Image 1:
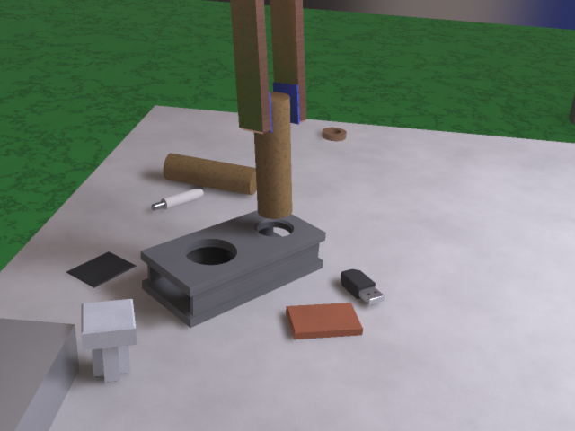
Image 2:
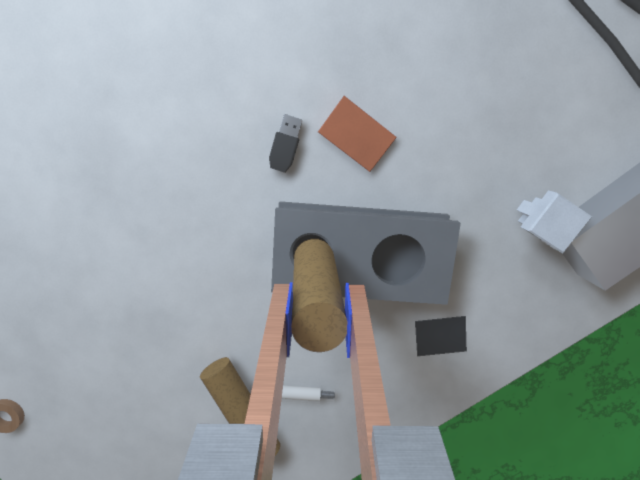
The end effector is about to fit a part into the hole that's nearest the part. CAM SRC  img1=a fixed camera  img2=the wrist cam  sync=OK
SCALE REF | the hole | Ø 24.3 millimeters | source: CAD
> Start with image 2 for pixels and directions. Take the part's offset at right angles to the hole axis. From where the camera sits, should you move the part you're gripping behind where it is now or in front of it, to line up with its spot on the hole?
Behind
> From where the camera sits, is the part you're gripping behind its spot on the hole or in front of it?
In front
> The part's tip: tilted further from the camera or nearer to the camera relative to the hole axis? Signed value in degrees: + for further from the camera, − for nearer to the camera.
-4
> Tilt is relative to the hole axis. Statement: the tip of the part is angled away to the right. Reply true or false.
false
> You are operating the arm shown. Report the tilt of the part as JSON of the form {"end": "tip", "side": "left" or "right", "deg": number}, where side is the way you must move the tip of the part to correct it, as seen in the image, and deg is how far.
{"end": "tip", "side": "right", "deg": 3}
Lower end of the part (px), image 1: (275,211)
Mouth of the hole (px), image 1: (274,227)
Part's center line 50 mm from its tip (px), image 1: (272,142)
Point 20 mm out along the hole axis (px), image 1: (275,201)
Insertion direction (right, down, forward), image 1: [-0.06, 0.89, 0.45]
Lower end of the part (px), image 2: (314,258)
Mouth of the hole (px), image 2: (311,254)
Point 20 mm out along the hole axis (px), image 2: (310,263)
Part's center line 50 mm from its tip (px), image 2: (317,295)
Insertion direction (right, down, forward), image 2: [0.00, -0.25, 0.97]
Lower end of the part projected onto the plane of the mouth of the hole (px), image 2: (314,251)
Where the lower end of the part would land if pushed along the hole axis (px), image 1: (274,229)
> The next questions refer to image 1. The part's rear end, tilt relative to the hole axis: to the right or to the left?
Left
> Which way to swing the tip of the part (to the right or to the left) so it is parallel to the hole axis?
Left
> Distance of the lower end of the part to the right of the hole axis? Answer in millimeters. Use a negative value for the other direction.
0
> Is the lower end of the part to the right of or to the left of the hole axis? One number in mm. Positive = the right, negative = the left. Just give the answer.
0
